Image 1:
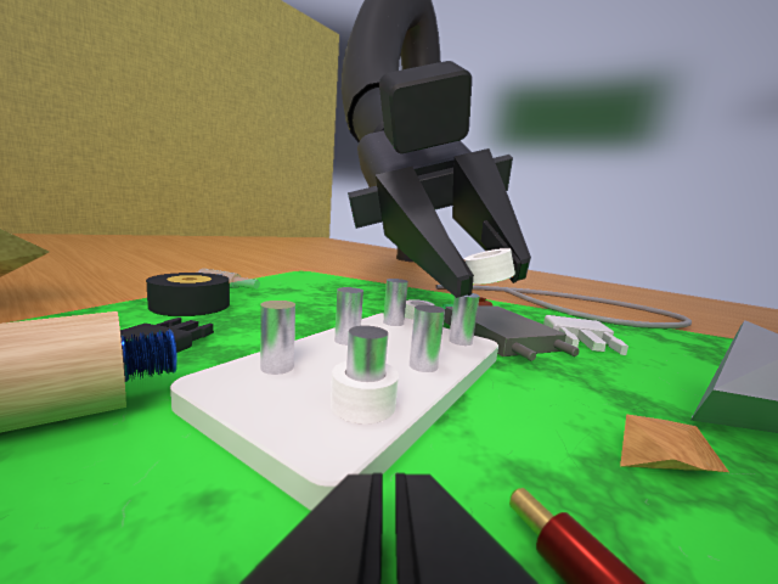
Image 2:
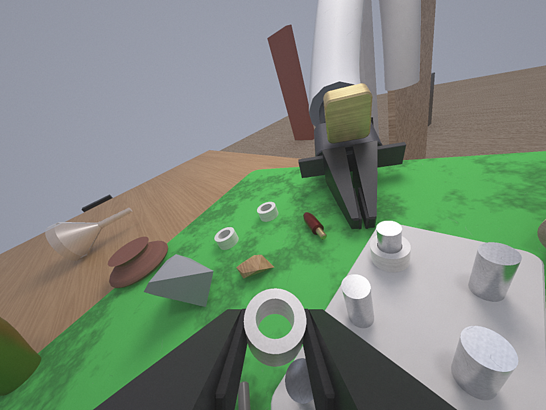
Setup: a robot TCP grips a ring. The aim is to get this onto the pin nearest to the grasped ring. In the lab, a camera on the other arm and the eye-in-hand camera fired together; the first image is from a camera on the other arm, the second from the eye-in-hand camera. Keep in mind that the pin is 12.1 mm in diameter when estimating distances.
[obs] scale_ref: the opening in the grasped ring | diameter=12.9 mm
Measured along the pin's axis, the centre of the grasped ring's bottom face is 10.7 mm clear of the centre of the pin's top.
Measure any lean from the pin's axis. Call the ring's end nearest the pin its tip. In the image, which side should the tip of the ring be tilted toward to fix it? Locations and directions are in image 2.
Right
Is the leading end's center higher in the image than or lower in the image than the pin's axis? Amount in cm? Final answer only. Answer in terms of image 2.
1.1 cm higher
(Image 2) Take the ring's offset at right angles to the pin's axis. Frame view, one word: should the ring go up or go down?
down
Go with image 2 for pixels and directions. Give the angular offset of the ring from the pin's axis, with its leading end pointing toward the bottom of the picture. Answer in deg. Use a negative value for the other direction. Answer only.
-4
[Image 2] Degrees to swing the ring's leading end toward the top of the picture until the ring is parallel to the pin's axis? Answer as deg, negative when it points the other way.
-4
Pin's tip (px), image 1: x=467, y=294
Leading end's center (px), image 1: x=491, y=278
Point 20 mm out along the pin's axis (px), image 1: x=472, y=254
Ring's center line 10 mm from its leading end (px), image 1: x=487, y=257
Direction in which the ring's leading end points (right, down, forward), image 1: [0.24, 0.95, 0.18]
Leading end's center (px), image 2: x=275, y=332
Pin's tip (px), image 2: x=302, y=379
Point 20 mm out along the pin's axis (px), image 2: x=285, y=353
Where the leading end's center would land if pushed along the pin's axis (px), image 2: x=283, y=345
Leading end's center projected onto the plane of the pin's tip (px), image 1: x=488, y=300
